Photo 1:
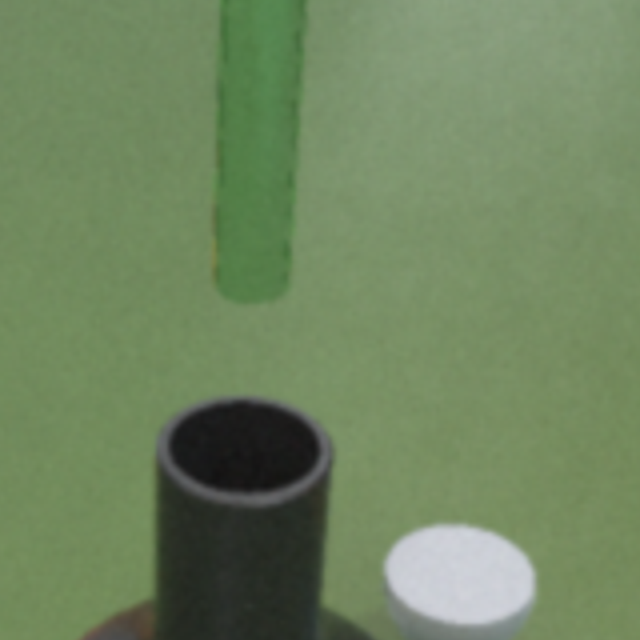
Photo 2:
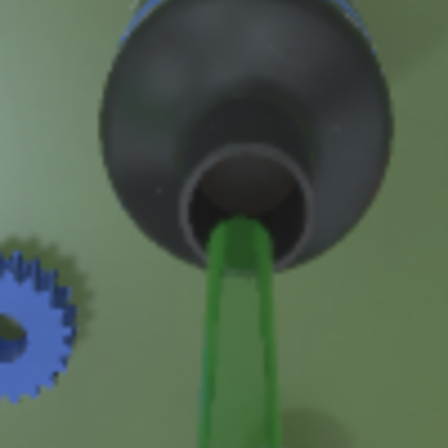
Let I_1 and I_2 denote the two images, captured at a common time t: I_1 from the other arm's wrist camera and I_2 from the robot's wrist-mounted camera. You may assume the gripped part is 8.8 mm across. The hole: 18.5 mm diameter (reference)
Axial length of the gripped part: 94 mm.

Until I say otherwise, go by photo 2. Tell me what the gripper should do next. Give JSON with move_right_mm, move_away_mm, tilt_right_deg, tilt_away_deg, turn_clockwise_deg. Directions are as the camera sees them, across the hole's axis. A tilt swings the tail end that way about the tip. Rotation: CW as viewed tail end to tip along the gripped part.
{"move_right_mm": 1.2, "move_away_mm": 2.5, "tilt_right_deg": 0, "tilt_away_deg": 0, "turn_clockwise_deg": 0}
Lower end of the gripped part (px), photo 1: (250, 282)
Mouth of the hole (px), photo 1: (244, 446)
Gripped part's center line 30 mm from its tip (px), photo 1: (262, 35)
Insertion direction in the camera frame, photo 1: [0.00, 0.79, 0.61]
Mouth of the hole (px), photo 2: (247, 212)
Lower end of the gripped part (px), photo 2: (240, 248)
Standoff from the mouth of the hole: 25 mm
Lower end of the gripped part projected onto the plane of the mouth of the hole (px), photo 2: (240, 197)
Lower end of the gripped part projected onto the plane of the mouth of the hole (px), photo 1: (243, 460)
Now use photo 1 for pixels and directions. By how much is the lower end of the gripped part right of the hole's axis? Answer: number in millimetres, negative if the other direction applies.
0
